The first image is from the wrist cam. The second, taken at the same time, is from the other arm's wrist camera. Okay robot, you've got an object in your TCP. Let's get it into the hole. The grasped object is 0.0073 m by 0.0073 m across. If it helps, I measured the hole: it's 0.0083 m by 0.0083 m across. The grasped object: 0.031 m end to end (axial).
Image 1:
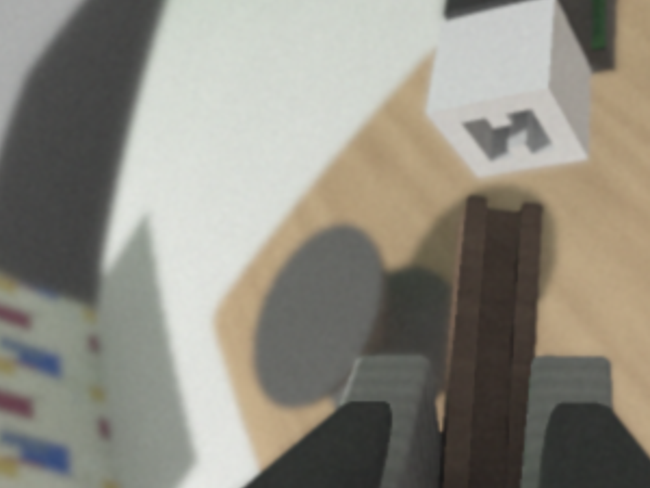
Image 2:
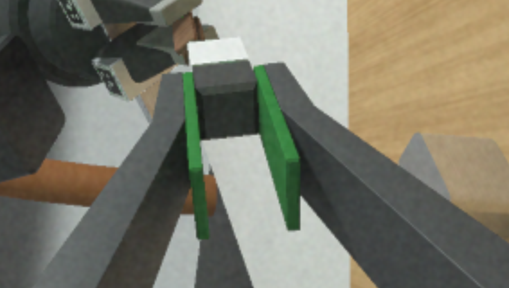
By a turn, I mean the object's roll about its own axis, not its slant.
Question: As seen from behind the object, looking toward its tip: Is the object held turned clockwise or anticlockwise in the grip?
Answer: Clockwise
